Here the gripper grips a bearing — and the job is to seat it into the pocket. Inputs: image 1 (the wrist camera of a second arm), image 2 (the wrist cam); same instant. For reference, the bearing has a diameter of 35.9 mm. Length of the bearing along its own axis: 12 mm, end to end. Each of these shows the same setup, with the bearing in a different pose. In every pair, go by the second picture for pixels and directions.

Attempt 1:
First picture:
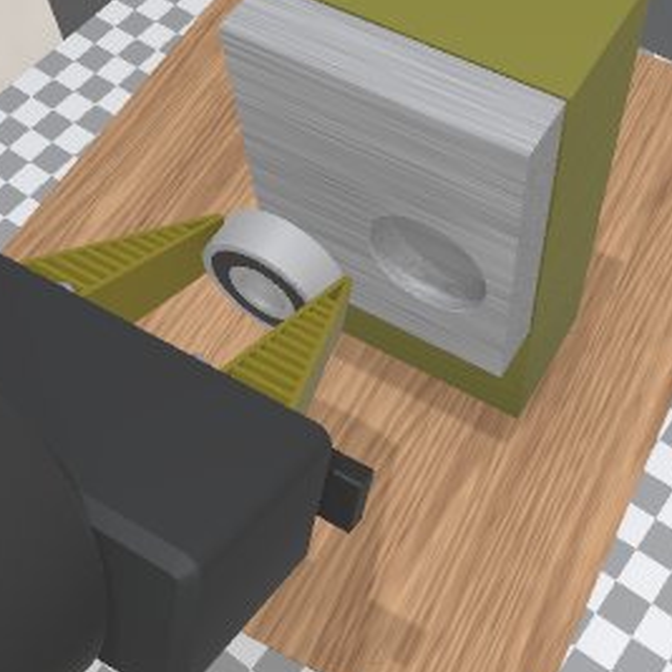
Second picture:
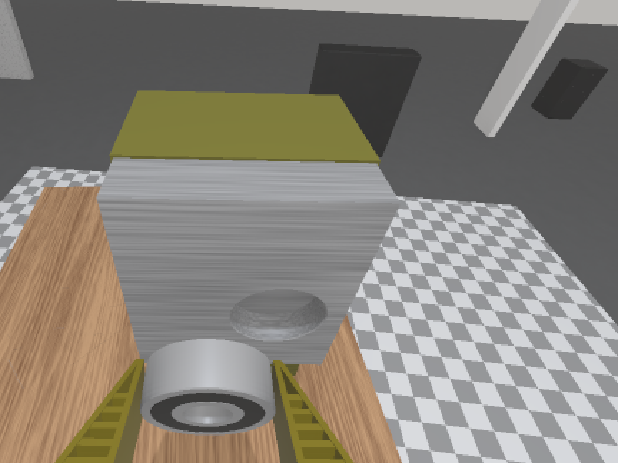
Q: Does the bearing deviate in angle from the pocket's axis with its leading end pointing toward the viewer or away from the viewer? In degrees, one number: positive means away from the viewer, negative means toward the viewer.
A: 0

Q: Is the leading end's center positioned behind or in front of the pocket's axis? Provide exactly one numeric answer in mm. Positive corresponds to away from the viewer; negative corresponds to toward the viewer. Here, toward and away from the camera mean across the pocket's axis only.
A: -19.2

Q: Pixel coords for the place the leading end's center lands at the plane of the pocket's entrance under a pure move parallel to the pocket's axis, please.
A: [210, 291]

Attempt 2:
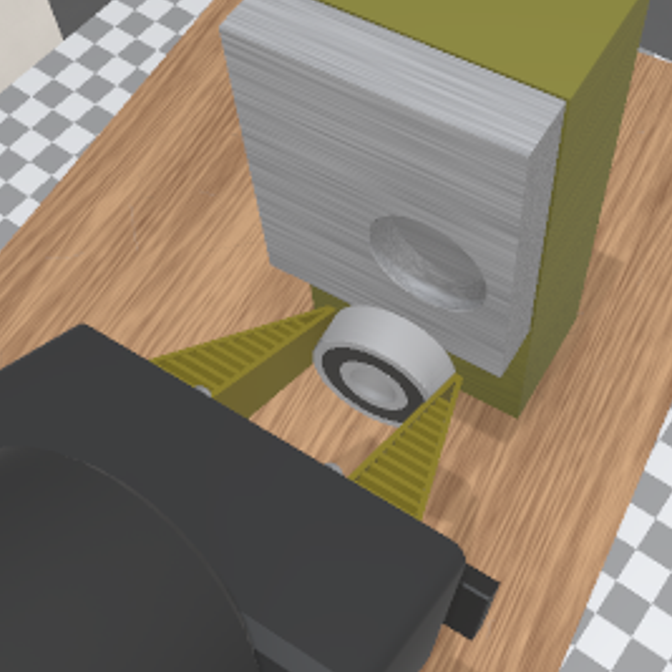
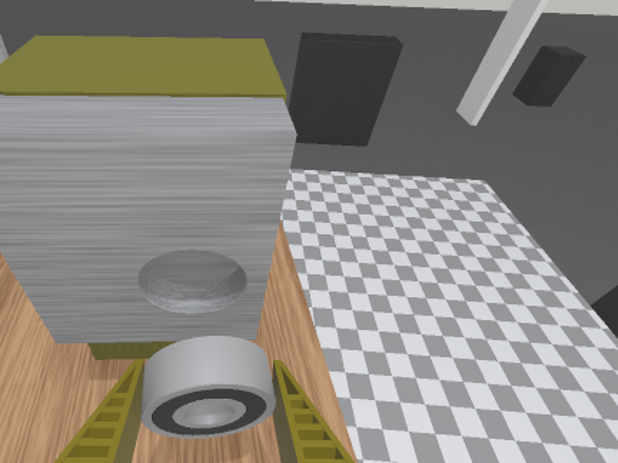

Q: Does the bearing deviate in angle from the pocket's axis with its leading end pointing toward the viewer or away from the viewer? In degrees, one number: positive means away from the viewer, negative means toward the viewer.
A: 3

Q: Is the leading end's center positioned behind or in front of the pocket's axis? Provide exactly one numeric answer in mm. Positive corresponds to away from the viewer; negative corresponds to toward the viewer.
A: 4.5

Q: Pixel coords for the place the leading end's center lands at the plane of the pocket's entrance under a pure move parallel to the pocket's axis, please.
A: [206, 292]

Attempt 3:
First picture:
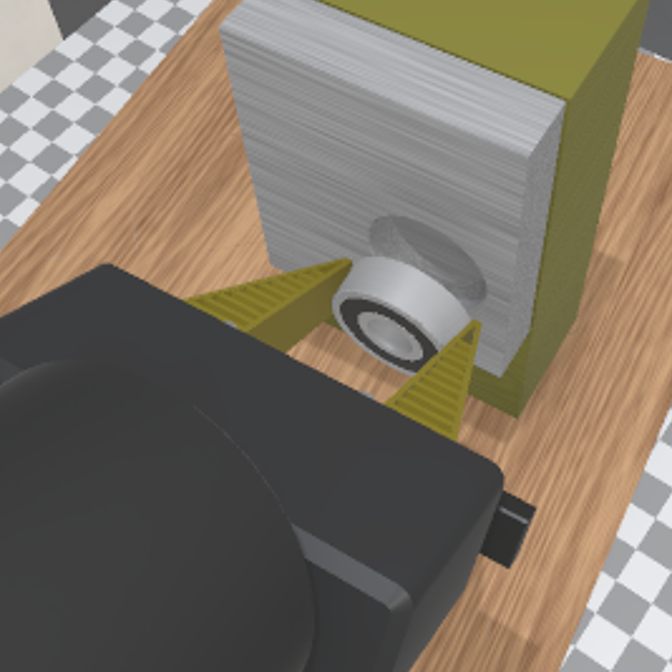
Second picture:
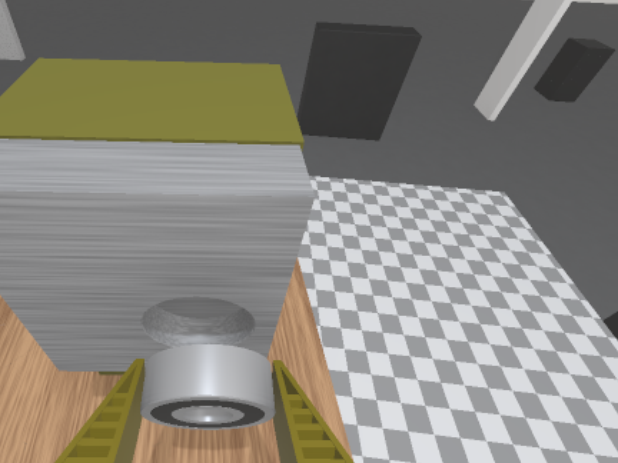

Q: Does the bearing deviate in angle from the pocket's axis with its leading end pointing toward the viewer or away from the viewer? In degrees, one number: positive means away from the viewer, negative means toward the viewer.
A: -2

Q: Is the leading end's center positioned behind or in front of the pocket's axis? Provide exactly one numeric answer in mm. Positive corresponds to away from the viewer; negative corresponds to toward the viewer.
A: -2.9

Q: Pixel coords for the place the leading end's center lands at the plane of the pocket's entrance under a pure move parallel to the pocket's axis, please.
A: [209, 322]

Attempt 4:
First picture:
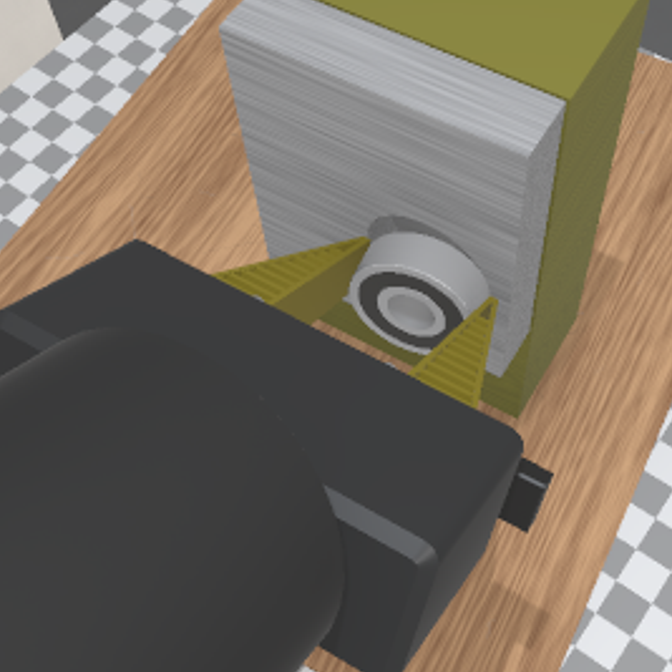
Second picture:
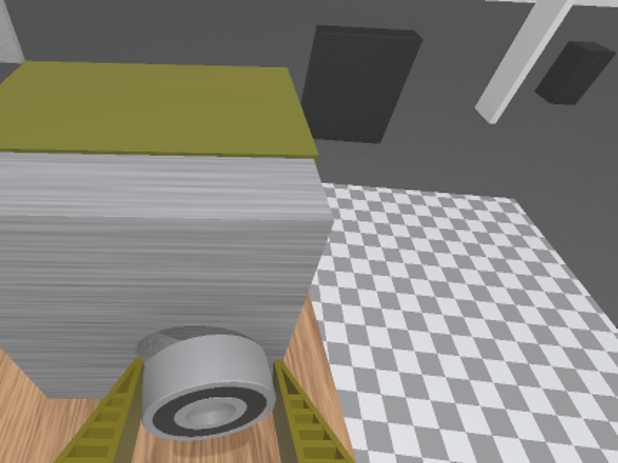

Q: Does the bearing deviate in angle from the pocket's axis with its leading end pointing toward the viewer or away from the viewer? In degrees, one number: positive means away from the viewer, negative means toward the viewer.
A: 6

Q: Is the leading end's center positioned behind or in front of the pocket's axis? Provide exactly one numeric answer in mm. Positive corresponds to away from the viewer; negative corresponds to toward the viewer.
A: 1.3

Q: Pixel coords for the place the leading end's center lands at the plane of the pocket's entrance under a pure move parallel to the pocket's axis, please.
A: [206, 357]
